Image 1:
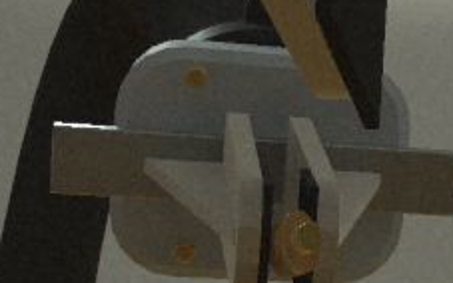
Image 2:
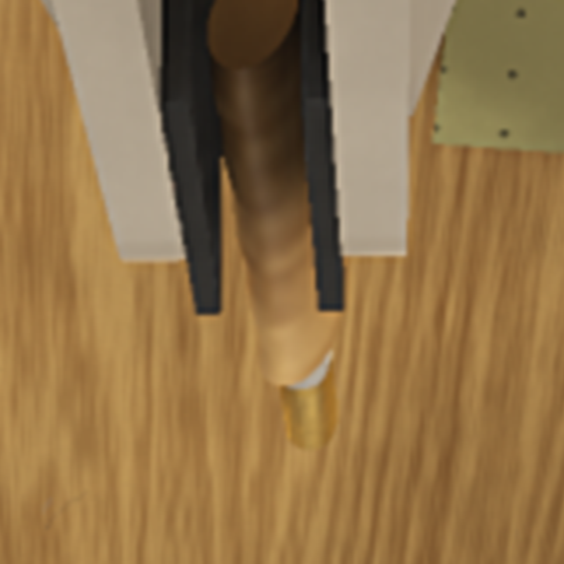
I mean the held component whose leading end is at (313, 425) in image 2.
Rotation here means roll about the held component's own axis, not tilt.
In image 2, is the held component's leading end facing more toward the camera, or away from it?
away
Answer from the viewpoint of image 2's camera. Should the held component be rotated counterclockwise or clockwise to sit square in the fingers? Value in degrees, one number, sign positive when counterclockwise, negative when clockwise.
13
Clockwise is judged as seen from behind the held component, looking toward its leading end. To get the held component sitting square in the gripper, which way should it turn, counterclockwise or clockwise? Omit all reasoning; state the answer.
counterclockwise
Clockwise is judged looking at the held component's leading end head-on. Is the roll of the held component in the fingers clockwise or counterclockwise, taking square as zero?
counterclockwise
